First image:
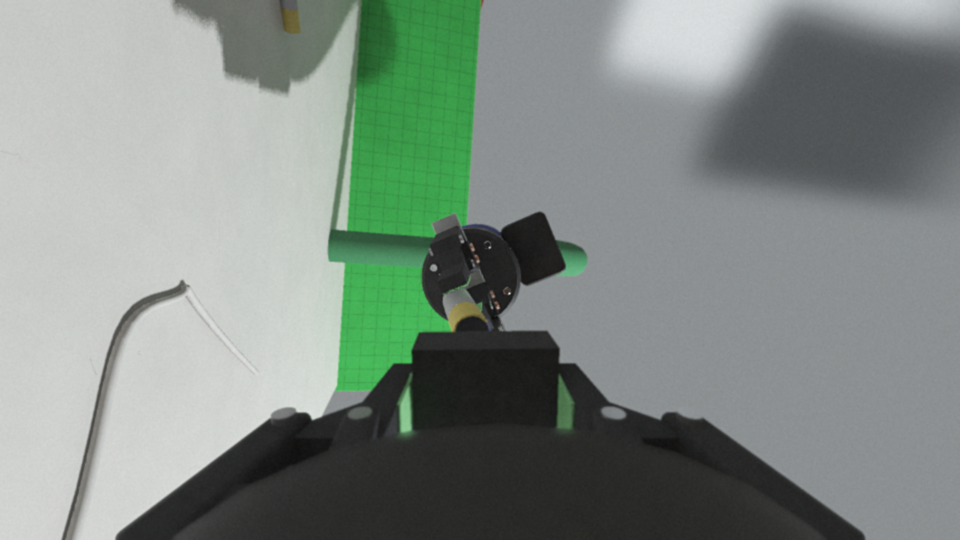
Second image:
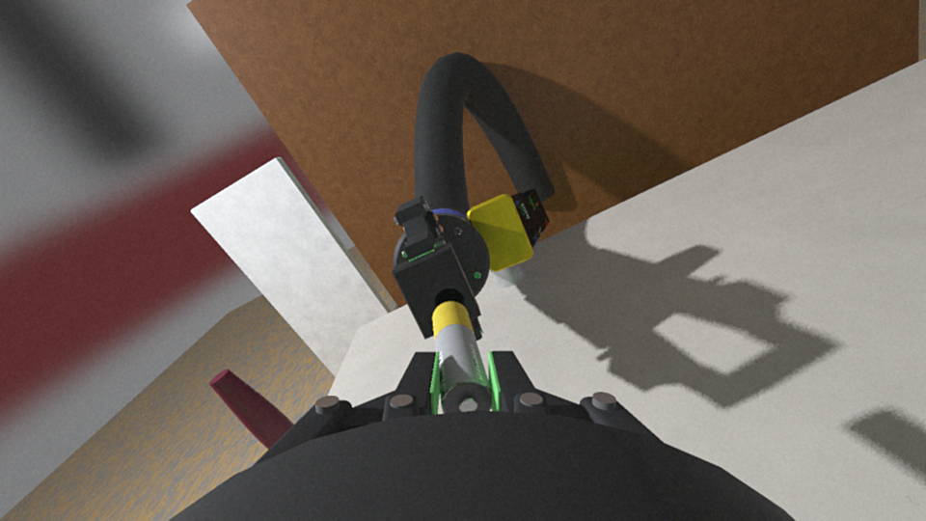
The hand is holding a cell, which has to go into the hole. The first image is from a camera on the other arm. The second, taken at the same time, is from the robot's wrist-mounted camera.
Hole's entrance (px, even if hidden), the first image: (462, 367)
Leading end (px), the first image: (472, 332)
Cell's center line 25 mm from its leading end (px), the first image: (463, 314)
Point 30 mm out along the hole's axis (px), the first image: (463, 335)
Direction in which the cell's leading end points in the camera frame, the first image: [0.18, 0.16, -0.97]
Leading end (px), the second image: (450, 317)
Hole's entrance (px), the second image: (449, 303)
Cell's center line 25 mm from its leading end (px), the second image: (457, 351)
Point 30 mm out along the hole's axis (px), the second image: (450, 326)
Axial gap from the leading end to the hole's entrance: 29.0 mm
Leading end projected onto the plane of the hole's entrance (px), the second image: (449, 295)
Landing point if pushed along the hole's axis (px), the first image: (473, 362)

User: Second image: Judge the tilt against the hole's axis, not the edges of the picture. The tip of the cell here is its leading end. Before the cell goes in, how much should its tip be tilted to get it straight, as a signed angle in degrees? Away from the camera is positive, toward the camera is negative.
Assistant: +7°

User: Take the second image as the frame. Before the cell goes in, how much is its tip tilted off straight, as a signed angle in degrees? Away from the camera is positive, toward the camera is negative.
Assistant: -7°

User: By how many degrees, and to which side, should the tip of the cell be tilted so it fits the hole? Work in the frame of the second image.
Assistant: 4° to the right

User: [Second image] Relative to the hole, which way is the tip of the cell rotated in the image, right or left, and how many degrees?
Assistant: Left, 4 degrees

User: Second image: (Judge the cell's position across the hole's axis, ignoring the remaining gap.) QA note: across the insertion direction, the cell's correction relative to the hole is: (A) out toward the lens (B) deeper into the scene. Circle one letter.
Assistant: B

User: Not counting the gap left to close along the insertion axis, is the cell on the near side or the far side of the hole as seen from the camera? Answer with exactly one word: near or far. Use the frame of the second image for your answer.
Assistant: near
